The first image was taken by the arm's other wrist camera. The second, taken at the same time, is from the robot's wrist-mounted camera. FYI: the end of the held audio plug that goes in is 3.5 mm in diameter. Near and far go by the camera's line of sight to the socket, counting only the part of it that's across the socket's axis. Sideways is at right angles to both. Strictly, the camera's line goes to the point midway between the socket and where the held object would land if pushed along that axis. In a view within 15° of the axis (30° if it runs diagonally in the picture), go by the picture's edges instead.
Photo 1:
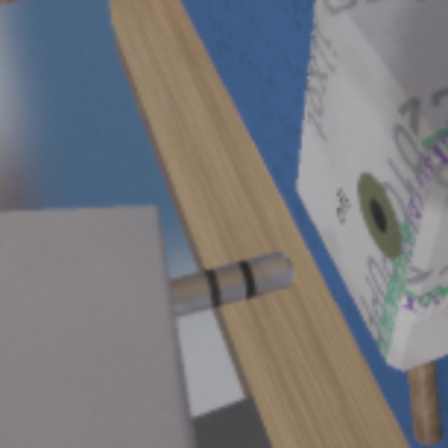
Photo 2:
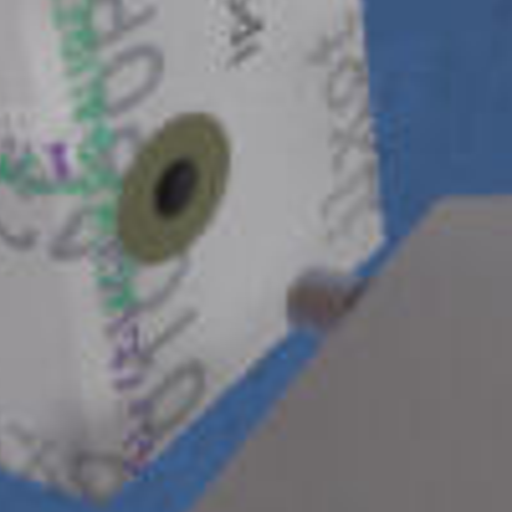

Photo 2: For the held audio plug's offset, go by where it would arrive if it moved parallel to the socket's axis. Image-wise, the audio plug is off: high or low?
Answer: Low
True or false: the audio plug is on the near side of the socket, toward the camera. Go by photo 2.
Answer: True
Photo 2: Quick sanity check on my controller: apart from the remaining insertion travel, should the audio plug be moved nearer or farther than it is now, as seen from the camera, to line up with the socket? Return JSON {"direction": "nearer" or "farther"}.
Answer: {"direction": "farther"}
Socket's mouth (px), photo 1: (378, 215)
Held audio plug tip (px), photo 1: (289, 268)
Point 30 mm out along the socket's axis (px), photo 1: (108, 303)
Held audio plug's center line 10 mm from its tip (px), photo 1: (193, 293)
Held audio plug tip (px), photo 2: (298, 294)
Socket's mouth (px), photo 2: (175, 187)
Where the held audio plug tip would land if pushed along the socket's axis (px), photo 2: (135, 247)
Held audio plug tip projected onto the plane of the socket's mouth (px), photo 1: (397, 232)
